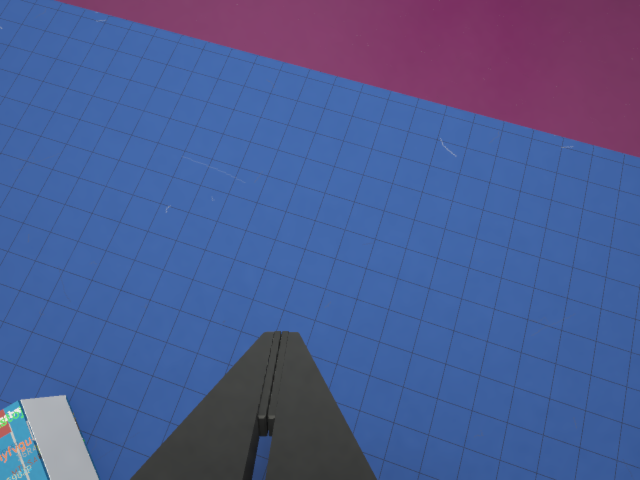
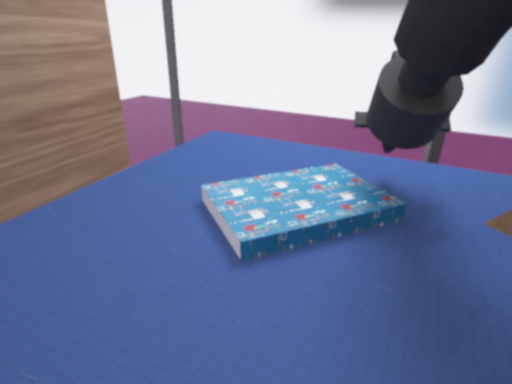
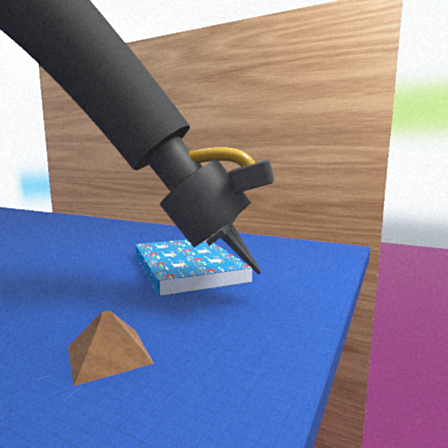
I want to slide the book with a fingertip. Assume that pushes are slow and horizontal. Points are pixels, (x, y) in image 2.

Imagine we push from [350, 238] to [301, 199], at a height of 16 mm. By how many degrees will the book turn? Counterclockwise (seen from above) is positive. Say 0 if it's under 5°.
0
